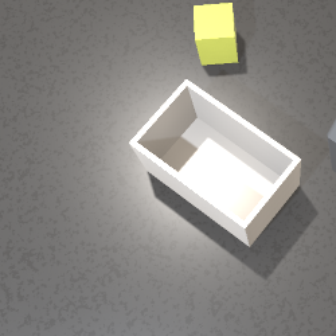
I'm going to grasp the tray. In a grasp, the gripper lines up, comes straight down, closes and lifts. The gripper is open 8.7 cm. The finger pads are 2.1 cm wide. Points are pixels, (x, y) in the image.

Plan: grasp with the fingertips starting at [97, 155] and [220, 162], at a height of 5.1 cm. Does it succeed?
No
